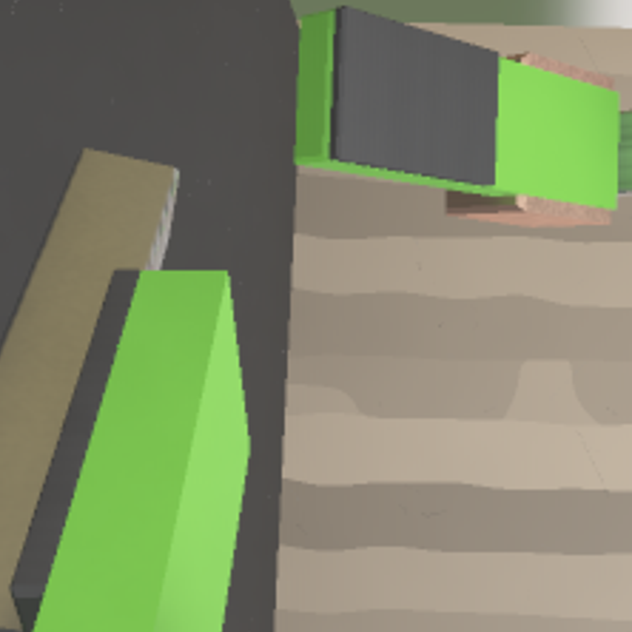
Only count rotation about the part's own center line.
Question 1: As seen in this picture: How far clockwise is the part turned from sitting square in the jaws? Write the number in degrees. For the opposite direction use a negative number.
+15
